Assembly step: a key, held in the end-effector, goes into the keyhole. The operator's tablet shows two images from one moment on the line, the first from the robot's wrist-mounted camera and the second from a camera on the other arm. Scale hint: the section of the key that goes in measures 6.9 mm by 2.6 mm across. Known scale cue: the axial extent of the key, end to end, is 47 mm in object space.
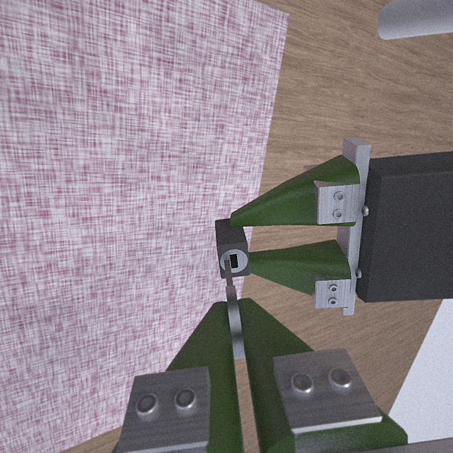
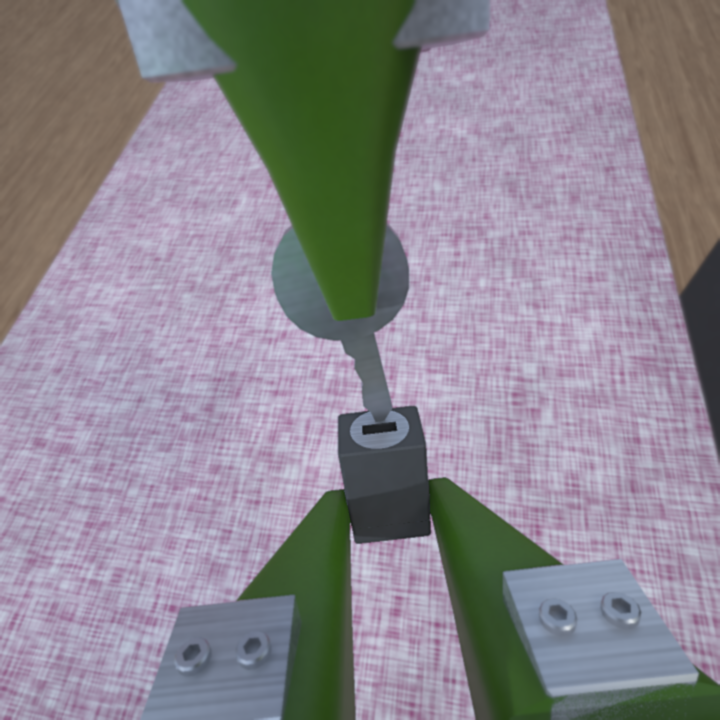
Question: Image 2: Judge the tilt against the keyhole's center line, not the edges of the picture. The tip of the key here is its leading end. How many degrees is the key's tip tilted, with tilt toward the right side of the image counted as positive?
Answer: 7°

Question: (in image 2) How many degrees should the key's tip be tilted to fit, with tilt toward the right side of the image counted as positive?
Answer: -7°

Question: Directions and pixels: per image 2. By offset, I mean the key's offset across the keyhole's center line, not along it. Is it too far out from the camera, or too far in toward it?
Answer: Too far out from the camera, 3.3 mm.
